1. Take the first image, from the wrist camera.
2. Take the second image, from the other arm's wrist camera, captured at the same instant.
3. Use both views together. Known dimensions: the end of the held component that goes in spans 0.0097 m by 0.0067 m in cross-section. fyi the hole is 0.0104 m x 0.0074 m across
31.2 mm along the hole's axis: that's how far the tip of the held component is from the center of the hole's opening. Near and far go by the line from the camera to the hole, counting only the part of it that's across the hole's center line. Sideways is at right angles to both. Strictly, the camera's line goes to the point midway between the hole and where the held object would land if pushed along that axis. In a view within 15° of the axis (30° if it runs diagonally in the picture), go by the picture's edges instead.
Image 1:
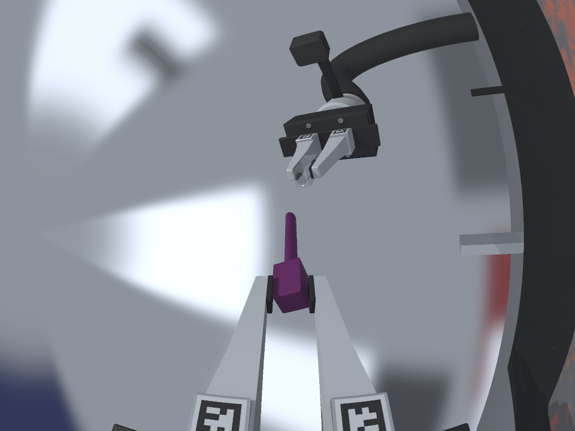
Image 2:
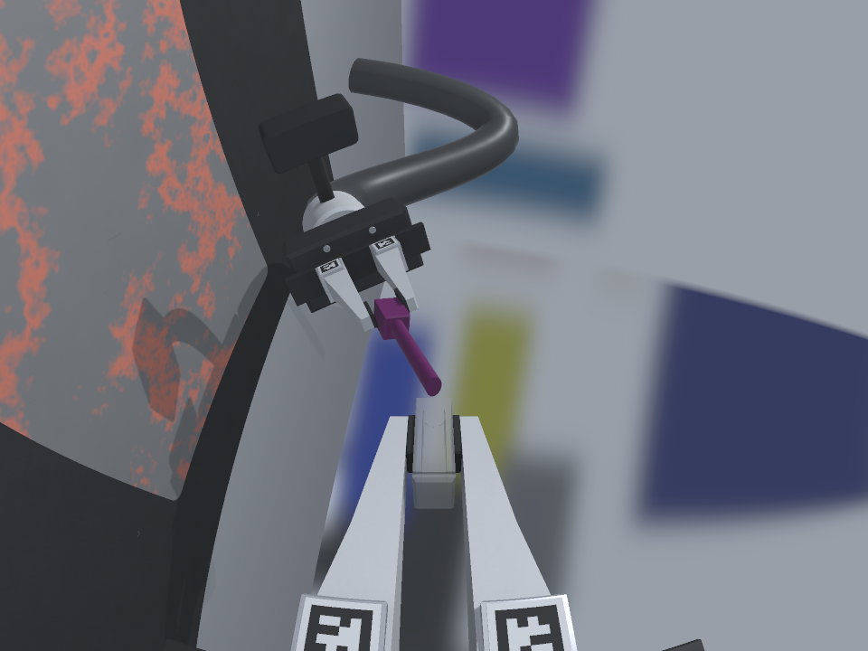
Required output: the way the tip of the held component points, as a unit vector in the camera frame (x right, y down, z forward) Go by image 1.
[0.01, -0.50, 0.87]
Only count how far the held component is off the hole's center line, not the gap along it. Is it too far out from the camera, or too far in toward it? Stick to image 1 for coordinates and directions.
Too far out from the camera, 9.8 mm.
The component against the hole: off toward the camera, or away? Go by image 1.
away
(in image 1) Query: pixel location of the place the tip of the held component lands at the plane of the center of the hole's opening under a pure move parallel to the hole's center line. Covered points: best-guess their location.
(305, 195)
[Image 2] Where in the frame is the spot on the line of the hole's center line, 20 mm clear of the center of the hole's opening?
(433, 377)
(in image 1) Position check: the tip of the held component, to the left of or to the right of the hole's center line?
right
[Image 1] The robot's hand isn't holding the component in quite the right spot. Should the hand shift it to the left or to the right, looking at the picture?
It should shift it to the left.
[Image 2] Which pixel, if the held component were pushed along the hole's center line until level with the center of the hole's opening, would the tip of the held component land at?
(434, 443)
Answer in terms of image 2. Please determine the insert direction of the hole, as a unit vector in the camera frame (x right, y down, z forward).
[0.00, 0.50, -0.86]
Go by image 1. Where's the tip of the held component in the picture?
(290, 218)
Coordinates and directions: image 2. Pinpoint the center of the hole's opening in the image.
(433, 414)
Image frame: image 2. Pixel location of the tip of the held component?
(434, 387)
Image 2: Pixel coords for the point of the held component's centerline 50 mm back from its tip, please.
(397, 328)
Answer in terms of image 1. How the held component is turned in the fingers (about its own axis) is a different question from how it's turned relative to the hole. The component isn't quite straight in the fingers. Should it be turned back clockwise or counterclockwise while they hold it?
It should be turned back clockwise, 20.5 degrees.
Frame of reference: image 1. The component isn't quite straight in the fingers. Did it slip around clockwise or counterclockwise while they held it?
It slipped around counterclockwise, 20.5 degrees.
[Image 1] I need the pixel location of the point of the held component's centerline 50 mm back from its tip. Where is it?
(291, 268)
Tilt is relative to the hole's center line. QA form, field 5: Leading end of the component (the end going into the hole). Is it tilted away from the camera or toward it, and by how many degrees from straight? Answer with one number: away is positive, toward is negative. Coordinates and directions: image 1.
15.0°
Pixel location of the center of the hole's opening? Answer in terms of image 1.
(300, 179)
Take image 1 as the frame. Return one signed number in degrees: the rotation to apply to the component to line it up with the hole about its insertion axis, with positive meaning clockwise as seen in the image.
5.4
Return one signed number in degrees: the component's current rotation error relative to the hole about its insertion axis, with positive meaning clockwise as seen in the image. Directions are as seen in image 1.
-5.4
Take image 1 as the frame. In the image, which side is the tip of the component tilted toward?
Left
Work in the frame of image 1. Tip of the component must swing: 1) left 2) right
2
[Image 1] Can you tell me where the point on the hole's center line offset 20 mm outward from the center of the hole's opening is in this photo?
(291, 192)
